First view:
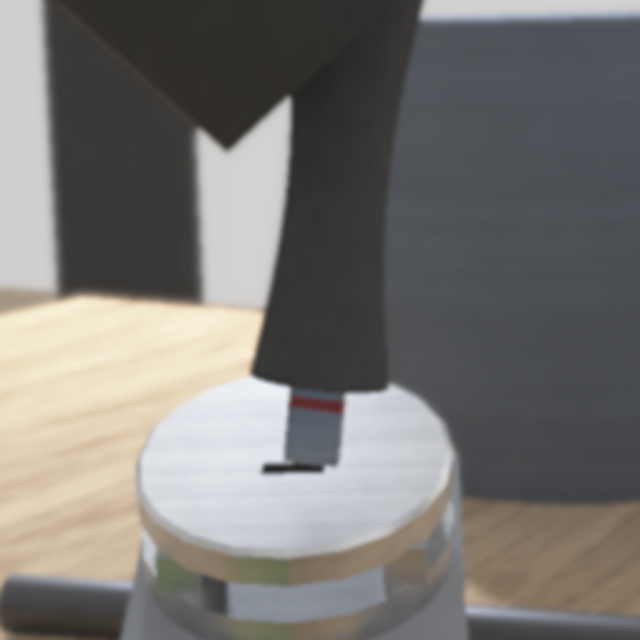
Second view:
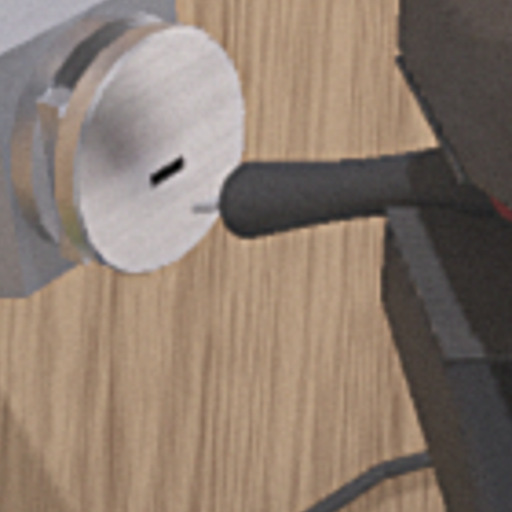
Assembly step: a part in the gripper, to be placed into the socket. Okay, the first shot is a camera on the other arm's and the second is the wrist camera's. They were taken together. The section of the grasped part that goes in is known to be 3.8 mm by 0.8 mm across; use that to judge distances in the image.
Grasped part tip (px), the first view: (311, 462)
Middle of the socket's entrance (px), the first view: (293, 468)
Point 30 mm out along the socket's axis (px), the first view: (266, 68)
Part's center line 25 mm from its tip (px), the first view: (345, 94)
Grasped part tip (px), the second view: (204, 204)
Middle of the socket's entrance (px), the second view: (167, 171)
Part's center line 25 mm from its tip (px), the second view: (435, 180)
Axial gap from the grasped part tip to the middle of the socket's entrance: 3 mm
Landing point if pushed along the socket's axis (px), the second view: (182, 196)
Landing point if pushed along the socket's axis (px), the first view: (313, 495)
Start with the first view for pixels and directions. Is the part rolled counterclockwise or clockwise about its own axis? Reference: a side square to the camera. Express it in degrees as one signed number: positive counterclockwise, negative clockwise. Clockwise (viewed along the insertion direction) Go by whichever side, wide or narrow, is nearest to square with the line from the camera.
-11
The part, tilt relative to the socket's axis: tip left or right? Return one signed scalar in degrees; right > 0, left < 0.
-9
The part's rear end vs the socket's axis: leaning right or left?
Right
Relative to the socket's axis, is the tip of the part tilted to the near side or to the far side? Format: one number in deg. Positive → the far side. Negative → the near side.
-19
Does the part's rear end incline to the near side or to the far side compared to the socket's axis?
Far side
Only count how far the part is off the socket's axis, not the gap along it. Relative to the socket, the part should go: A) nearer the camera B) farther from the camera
B
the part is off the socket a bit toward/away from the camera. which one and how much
toward, 3 mm
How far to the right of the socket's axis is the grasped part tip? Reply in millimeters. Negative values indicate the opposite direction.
1
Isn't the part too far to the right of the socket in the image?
Yes
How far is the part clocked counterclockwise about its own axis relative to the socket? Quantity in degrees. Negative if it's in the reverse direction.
-10
